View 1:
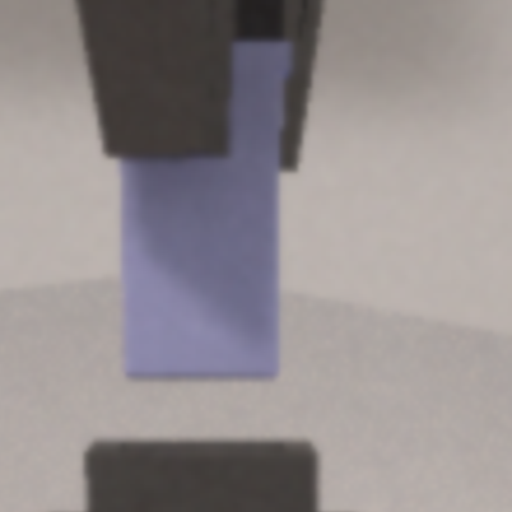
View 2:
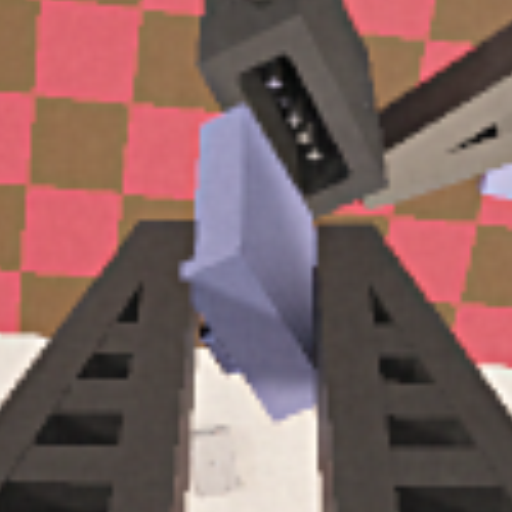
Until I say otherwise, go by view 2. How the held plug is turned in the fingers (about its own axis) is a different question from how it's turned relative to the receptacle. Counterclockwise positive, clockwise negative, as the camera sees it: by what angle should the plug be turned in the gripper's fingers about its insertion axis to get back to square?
-29°

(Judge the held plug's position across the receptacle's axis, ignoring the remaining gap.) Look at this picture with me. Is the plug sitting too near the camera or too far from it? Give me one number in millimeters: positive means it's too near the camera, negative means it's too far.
-2 mm

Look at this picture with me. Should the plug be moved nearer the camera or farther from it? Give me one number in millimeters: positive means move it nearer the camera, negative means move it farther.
+2 mm

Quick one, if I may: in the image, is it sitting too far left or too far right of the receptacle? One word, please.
left

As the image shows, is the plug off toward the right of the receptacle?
No

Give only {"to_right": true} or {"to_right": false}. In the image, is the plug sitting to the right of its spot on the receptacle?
{"to_right": false}
